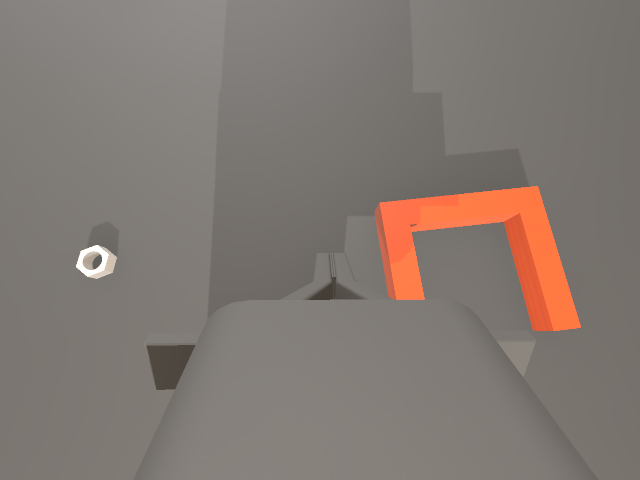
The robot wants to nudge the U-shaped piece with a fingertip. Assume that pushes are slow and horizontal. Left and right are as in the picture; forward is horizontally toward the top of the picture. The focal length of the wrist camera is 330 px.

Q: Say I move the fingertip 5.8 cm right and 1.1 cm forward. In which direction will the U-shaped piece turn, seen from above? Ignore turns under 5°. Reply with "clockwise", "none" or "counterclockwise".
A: none

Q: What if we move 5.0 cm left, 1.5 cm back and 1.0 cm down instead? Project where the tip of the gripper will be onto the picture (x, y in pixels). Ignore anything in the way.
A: [242, 293]

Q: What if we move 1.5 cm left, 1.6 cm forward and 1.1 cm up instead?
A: [304, 232]

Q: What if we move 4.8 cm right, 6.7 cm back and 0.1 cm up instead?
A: [426, 395]
